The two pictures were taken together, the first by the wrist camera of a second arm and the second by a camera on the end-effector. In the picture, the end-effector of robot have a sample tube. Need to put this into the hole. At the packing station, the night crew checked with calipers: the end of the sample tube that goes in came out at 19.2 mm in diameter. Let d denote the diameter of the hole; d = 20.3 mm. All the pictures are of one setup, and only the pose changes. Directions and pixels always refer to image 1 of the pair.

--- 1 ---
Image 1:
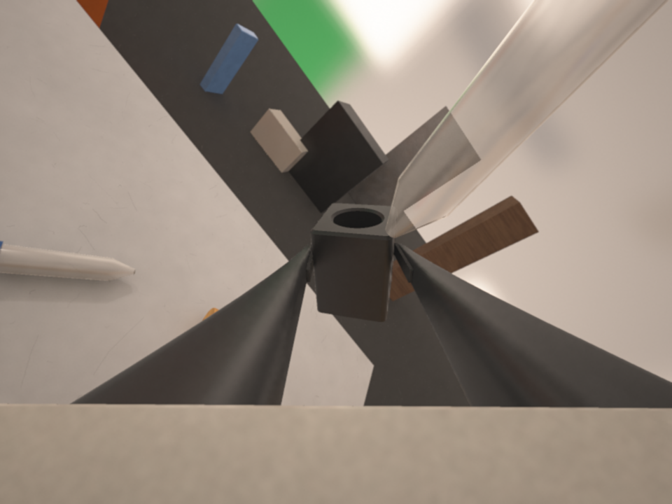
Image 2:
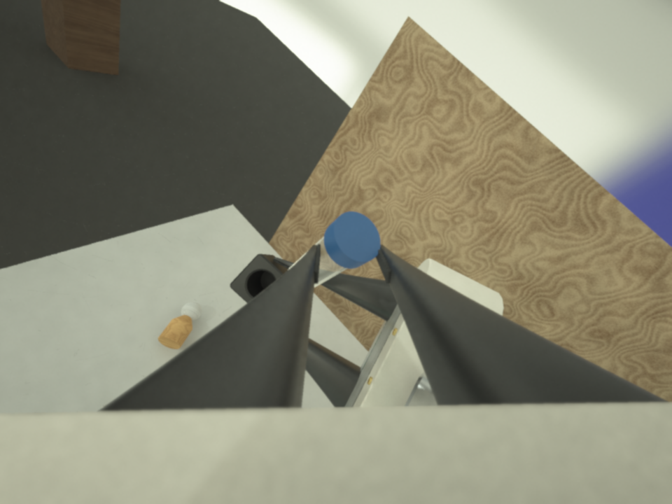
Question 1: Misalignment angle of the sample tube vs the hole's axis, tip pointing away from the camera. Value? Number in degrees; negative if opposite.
12

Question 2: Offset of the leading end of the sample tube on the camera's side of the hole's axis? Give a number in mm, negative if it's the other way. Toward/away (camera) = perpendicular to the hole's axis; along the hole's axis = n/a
17

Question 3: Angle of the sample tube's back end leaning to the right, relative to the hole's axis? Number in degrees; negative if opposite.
31

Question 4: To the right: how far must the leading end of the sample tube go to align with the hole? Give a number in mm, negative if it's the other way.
-13

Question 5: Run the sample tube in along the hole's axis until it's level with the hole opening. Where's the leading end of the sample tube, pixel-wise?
x=390, y=236

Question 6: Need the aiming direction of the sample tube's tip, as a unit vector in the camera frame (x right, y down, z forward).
[-0.46, 0.62, 0.64]

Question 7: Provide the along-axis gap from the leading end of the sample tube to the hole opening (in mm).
1

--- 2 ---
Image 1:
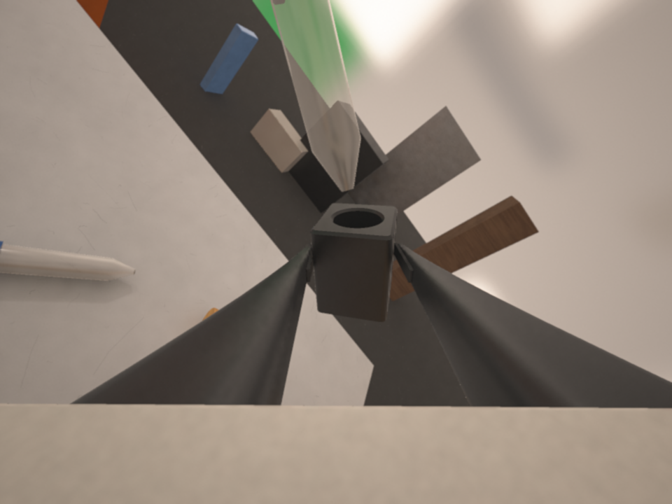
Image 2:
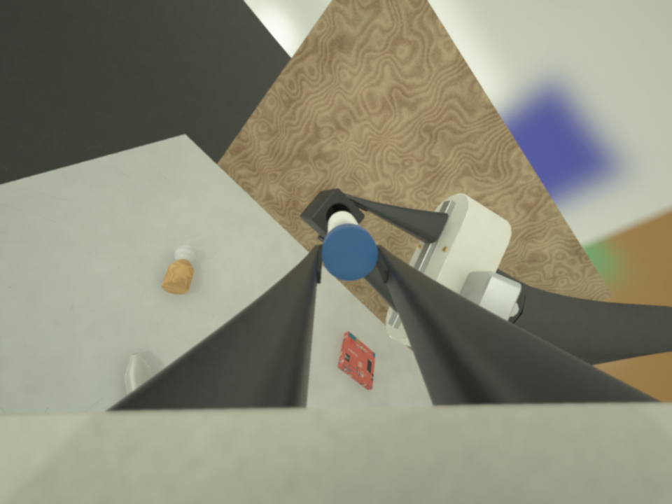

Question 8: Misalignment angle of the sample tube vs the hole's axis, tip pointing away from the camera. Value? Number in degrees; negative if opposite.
-14

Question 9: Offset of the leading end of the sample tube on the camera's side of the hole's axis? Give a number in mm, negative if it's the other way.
-1

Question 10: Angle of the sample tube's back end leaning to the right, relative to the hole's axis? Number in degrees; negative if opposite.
-14

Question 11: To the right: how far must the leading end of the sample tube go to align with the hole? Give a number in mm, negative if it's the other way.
4

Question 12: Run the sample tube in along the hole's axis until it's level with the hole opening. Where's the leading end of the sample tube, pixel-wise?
x=347, y=216

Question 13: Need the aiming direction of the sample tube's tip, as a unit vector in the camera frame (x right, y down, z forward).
[0.26, 0.93, 0.25]

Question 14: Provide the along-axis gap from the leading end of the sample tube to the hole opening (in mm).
11

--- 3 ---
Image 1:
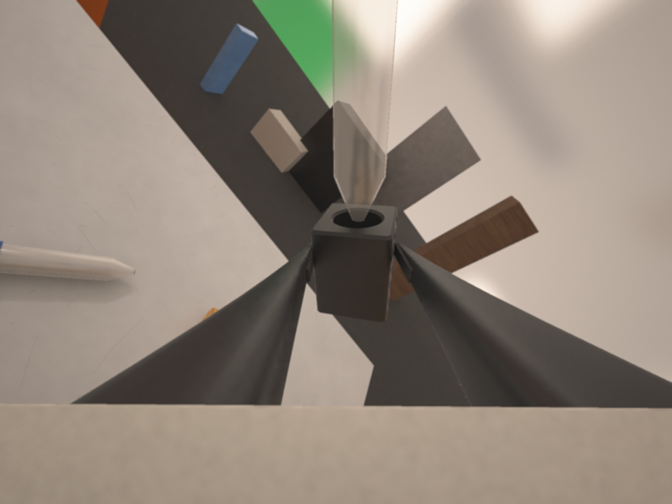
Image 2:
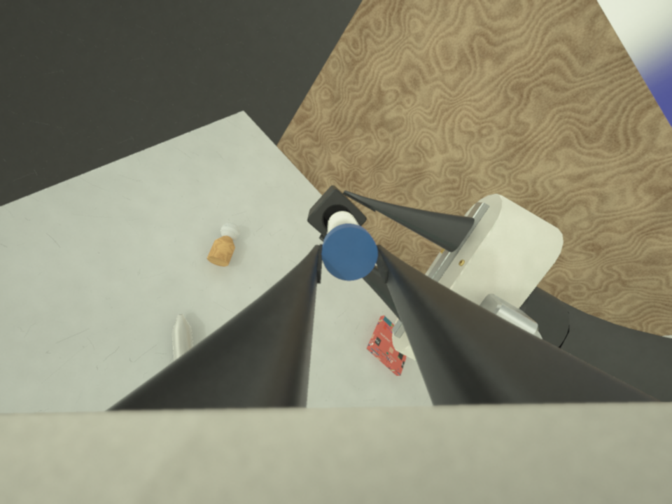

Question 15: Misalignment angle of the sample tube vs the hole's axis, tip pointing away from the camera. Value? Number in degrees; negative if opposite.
-3

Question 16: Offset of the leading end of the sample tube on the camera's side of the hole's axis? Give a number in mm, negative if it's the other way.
3

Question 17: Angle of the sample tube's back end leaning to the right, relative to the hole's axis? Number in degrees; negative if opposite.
1

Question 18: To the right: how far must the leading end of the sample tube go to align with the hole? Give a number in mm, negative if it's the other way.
0

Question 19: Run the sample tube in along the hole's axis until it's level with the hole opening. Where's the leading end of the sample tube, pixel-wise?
x=358, y=220

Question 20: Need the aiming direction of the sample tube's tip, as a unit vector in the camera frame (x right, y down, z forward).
[0.01, 0.89, 0.45]

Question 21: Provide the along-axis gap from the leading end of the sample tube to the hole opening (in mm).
0

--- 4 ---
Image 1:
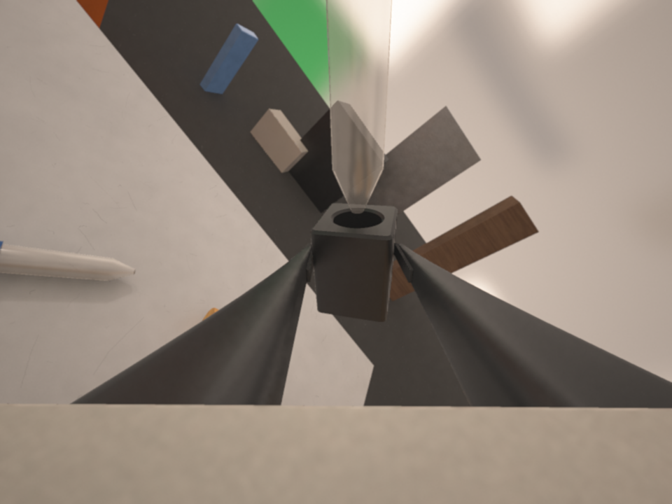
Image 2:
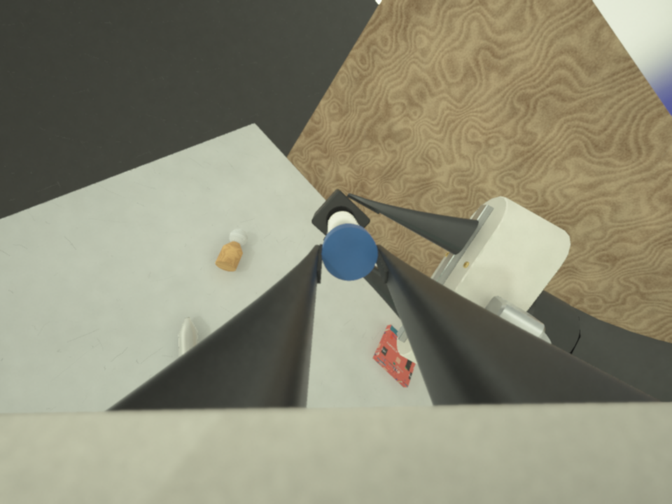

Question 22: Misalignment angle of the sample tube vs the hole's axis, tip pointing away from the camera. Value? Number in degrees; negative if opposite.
0

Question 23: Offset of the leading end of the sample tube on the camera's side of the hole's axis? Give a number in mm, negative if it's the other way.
0

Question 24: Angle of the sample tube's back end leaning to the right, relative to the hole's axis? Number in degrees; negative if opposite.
0

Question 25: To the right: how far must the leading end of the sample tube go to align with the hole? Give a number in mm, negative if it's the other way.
0

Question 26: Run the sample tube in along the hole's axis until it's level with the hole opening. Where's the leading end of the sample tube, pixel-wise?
x=357, y=217

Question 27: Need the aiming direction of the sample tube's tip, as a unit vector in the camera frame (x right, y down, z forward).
[0.03, 0.87, 0.50]

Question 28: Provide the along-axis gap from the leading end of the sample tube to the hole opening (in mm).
3

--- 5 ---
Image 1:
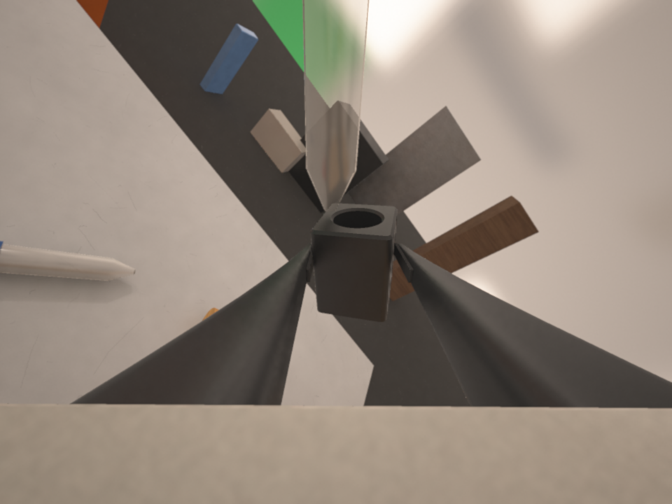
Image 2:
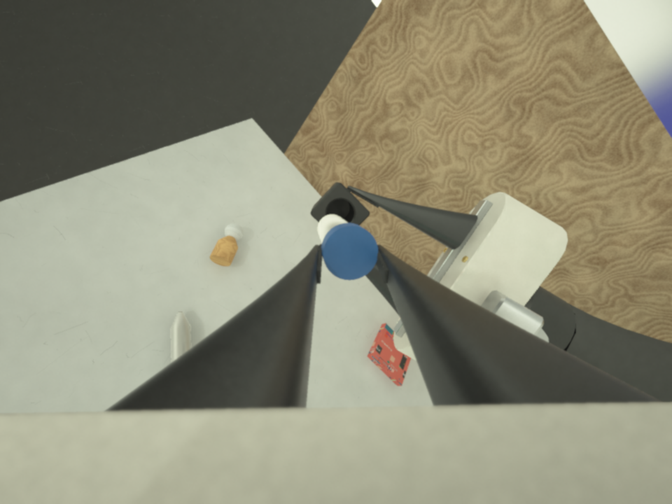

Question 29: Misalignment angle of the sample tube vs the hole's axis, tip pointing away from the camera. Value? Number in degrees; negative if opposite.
4

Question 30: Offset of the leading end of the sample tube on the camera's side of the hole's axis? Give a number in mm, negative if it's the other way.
-3

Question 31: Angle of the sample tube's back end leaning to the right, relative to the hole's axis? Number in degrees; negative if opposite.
4

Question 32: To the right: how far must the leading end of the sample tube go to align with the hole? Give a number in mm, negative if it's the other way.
11

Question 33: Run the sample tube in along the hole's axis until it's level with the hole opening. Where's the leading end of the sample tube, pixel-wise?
x=330, y=215

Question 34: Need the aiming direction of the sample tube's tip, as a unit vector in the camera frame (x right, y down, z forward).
[-0.04, 0.83, 0.55]

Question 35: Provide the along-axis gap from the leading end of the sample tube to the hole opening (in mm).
3

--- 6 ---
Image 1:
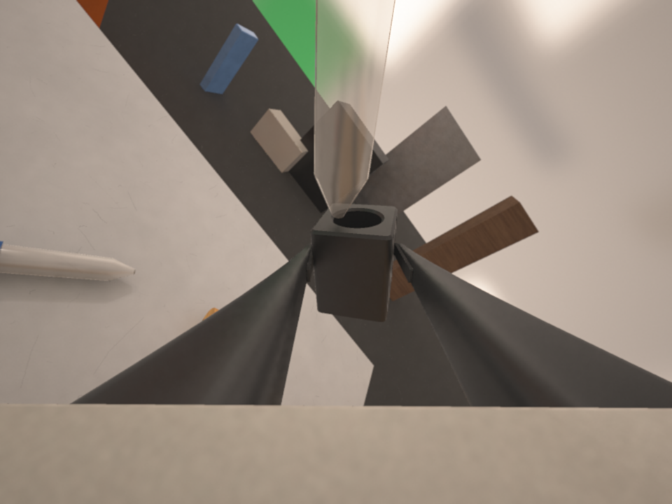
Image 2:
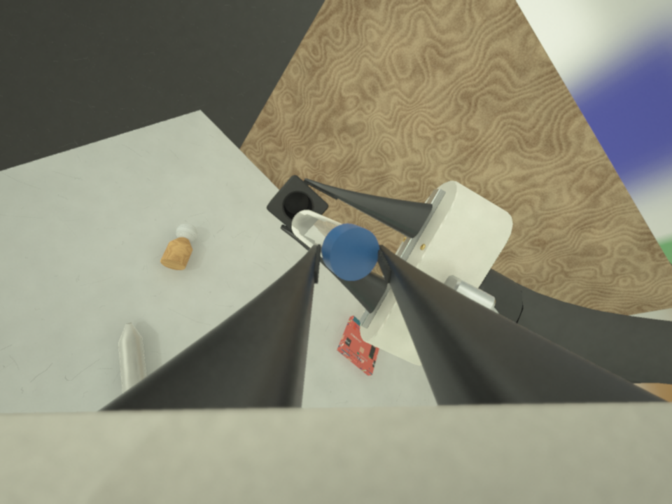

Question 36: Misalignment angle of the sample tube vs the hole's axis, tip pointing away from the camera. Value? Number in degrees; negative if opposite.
12

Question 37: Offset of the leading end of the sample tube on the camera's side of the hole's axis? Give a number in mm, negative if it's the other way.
5

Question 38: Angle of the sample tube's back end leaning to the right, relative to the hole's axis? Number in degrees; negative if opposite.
6

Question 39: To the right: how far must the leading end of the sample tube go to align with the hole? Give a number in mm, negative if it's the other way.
8

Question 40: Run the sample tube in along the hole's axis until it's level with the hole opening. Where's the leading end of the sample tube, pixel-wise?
x=338, y=221

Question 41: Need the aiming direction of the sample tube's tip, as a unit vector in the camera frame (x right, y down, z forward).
[-0.06, 0.74, 0.66]

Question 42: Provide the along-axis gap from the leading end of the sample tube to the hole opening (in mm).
3
